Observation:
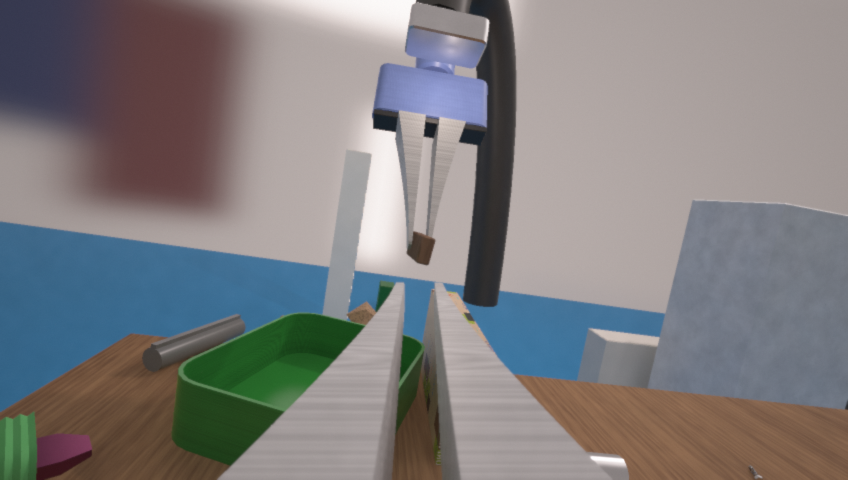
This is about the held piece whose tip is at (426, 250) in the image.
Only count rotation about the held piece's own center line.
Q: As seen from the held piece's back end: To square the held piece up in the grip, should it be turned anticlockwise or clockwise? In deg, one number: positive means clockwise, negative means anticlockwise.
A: 8
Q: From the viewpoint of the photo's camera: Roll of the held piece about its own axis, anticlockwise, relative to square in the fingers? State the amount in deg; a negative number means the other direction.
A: -8
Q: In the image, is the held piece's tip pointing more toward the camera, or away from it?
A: Toward
